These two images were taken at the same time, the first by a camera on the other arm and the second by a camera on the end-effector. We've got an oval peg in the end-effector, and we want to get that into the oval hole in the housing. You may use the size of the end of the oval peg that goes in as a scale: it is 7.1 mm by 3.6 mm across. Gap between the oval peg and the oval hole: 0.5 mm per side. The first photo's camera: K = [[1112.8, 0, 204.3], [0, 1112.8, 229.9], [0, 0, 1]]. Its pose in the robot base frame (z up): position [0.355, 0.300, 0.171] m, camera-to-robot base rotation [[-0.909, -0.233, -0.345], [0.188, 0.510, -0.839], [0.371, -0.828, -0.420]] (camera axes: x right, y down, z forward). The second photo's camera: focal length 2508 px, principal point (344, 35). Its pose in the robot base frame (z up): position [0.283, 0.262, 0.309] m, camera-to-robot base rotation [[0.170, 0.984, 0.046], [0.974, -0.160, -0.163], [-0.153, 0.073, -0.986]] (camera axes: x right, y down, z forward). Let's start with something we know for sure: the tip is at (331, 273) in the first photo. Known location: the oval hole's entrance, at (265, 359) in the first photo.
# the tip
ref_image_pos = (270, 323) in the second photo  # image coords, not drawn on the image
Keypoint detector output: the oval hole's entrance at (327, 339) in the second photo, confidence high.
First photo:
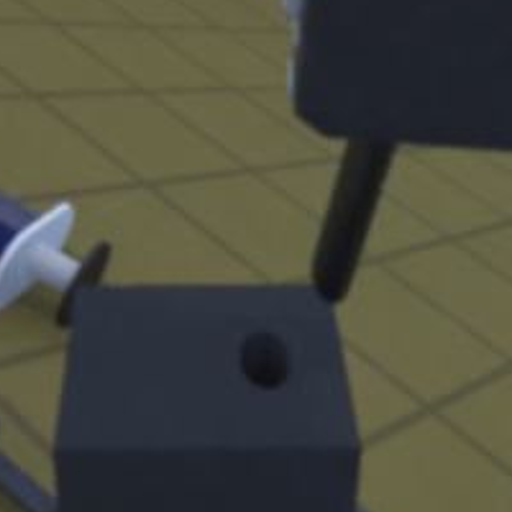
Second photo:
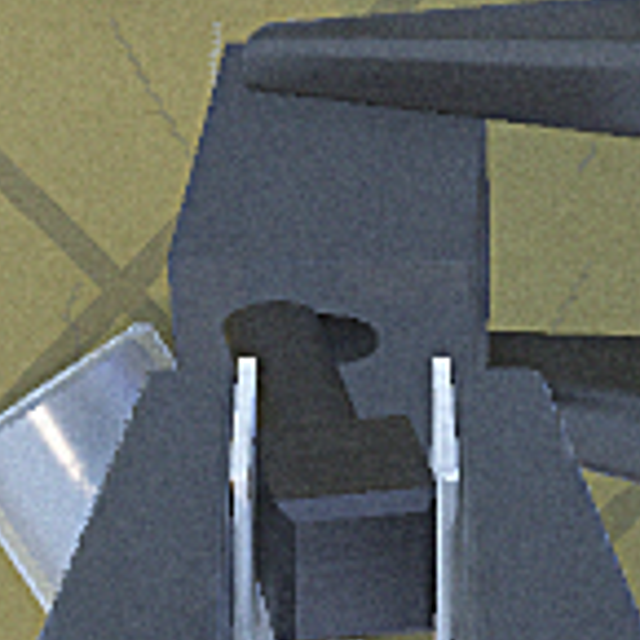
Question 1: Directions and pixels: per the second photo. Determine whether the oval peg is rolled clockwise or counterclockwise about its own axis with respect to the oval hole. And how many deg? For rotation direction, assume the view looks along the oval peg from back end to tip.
Clockwise, 3 degrees
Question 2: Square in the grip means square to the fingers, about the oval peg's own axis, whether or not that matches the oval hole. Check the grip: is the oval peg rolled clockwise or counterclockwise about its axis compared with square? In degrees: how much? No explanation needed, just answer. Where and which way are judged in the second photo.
0 degrees
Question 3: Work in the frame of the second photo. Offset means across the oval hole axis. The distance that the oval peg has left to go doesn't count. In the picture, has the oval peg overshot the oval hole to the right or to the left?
It has overshot to the left.
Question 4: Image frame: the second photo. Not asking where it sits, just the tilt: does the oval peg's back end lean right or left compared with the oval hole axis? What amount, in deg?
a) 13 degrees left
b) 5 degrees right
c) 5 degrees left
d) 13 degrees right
d
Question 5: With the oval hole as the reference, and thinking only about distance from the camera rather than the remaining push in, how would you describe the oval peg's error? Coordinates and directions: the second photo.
Closer to the camera than the target
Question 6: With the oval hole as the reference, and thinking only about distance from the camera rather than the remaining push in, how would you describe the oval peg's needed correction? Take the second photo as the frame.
Further from the camera
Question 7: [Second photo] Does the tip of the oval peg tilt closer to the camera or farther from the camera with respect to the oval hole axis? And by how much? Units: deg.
Farther, 10 degrees
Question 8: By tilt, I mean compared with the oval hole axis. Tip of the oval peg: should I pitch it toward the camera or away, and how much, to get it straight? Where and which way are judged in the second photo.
Toward, 10°
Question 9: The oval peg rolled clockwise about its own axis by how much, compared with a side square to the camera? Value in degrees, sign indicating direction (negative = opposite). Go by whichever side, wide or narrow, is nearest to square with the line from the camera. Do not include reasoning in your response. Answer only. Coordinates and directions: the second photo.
17
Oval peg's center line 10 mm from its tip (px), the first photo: (356, 190)
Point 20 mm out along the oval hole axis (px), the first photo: (273, 154)
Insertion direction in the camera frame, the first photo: [0.00, 0.85, 0.52]
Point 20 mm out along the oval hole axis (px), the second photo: (303, 498)
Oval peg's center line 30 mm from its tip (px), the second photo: (343, 528)
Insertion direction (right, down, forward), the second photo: [0.08, -0.44, 0.90]
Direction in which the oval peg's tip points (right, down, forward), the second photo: [-0.18, -0.31, 0.93]
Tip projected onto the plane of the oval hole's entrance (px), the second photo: (279, 275)
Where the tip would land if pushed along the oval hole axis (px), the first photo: (326, 335)
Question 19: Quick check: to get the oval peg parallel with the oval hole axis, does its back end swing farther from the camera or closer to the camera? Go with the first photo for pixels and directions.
Farther
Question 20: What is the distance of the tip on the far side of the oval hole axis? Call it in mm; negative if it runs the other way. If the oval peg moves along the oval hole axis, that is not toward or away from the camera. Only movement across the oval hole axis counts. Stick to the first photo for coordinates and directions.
4.0
